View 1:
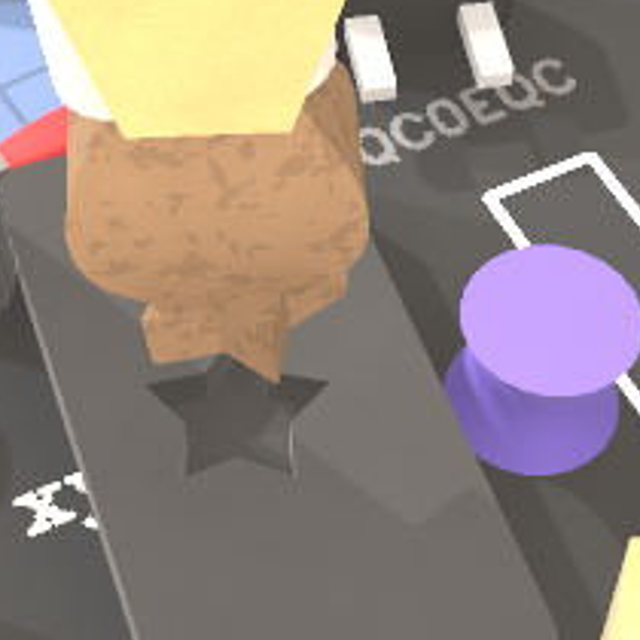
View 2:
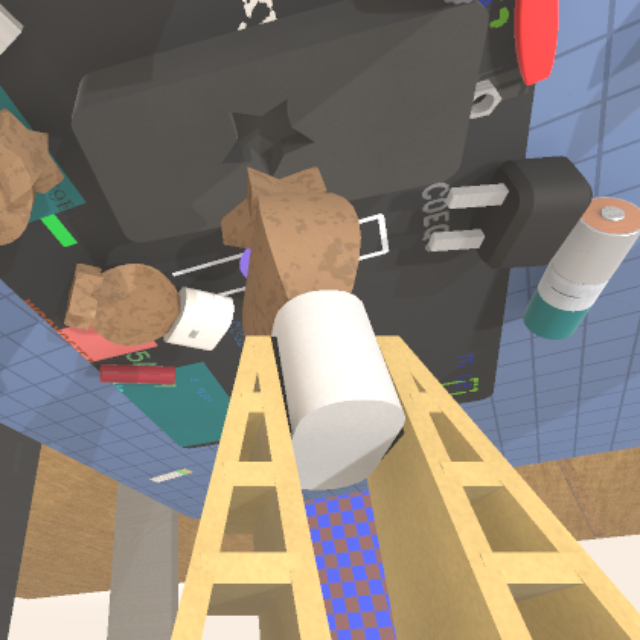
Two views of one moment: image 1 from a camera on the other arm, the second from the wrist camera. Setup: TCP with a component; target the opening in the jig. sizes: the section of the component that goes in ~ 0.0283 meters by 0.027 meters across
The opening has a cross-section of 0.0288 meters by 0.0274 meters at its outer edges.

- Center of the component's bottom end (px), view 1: (240, 305)
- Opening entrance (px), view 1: (237, 408)
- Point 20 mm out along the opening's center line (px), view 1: (234, 335)
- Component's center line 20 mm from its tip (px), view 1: (223, 214)
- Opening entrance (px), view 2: (265, 140)
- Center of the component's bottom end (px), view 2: (274, 204)
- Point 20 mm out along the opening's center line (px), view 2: (273, 182)
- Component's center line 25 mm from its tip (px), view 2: (291, 268)
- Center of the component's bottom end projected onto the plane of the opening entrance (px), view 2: (262, 143)
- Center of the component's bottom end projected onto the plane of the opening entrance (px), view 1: (244, 411)
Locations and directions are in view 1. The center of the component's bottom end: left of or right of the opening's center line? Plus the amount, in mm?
1 mm right
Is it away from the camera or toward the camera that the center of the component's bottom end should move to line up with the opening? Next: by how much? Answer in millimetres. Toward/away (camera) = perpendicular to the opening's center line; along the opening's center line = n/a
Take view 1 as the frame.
1 mm away
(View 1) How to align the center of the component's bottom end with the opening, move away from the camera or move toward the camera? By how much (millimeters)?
1 mm away
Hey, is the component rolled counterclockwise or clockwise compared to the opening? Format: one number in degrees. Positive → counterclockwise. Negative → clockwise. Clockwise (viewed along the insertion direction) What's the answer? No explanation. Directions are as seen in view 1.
-15.7
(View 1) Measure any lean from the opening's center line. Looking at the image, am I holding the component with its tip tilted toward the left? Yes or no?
No
